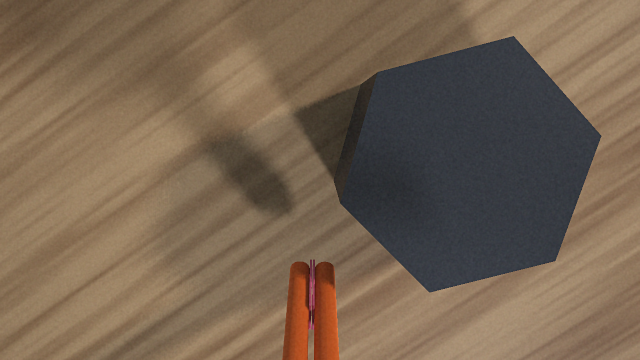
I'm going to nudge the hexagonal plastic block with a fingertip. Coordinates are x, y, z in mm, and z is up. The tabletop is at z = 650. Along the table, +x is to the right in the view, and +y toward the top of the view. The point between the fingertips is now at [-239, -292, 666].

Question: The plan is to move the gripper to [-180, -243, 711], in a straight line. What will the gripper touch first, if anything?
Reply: The hexagonal plastic block

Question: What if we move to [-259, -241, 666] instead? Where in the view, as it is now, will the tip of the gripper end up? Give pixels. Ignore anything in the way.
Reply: [249, 116]
